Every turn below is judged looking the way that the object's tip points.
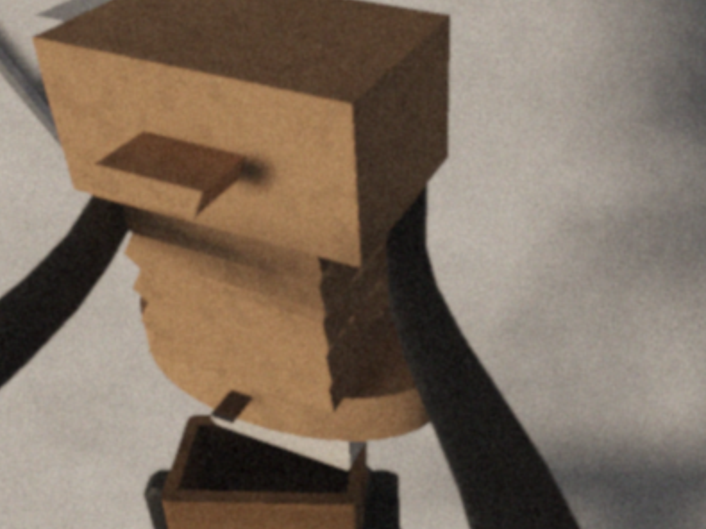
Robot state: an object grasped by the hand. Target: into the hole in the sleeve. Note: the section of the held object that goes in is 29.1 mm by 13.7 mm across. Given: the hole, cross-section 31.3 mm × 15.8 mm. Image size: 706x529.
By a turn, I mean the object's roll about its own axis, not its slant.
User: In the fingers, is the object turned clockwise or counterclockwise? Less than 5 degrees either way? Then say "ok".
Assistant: clockwise
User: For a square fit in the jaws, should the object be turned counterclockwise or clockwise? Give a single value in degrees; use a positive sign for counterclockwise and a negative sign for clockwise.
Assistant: 22
